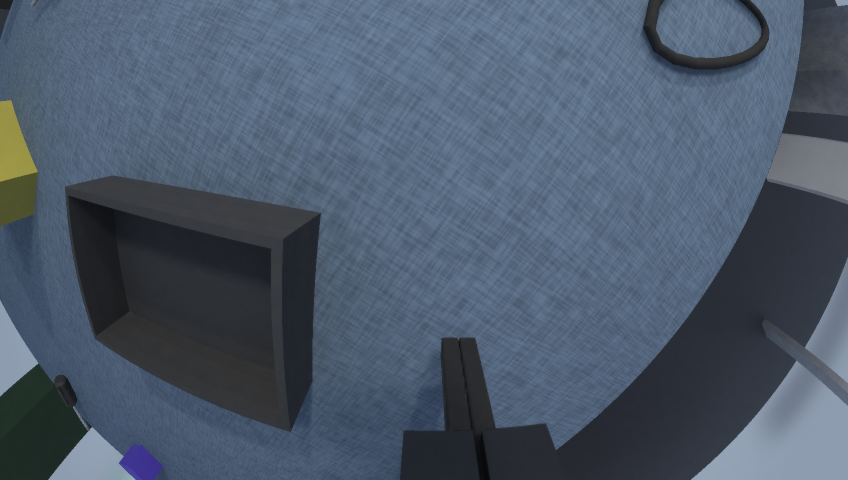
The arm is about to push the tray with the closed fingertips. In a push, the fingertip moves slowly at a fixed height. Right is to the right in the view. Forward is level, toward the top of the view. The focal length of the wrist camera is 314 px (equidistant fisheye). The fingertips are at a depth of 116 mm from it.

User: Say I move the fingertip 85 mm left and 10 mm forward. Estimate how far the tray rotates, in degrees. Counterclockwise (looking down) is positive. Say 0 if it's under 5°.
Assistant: 0
